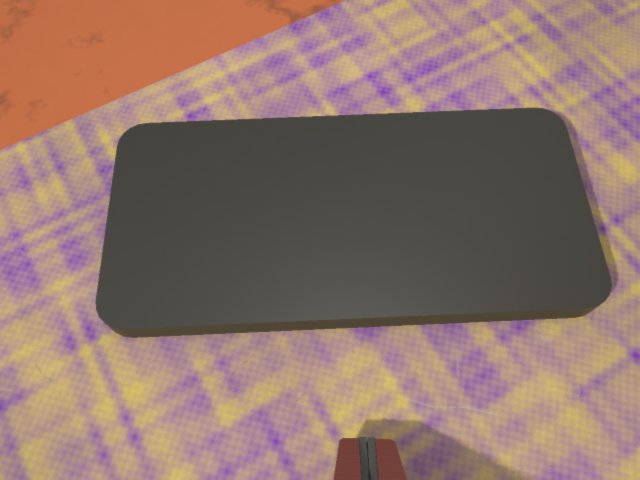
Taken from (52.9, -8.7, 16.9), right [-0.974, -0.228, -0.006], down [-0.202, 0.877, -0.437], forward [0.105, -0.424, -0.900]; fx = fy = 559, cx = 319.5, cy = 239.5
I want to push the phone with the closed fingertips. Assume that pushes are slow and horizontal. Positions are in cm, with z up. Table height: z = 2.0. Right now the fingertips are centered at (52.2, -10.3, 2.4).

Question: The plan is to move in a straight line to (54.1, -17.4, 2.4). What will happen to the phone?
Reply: It slides along with almost no turn.

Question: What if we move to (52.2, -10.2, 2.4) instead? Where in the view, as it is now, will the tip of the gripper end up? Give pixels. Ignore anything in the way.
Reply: (364, 454)

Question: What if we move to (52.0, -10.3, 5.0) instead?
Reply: (383, 438)
